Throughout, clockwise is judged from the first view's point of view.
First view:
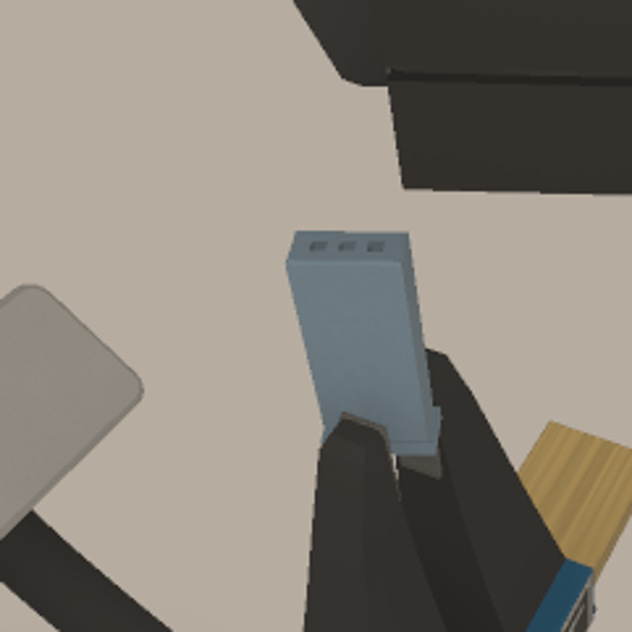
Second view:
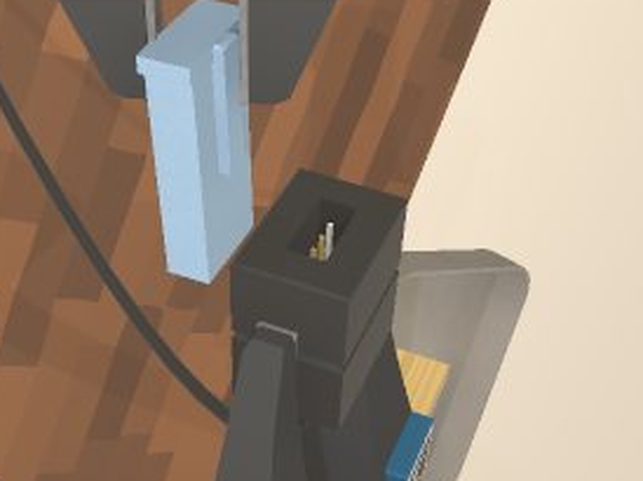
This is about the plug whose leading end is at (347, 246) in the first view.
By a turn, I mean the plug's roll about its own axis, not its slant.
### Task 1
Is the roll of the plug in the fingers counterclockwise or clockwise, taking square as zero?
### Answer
counterclockwise
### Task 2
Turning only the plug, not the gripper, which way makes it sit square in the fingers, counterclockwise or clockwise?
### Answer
clockwise
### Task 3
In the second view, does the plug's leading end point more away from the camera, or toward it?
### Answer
away
